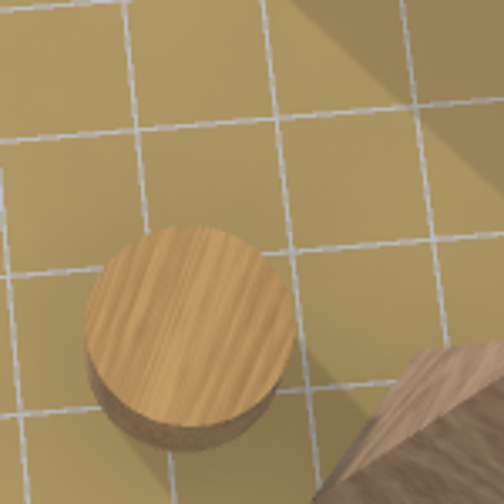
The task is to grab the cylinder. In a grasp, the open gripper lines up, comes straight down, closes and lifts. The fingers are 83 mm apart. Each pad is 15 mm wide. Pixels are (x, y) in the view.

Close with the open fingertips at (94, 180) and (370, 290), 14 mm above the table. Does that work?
No.
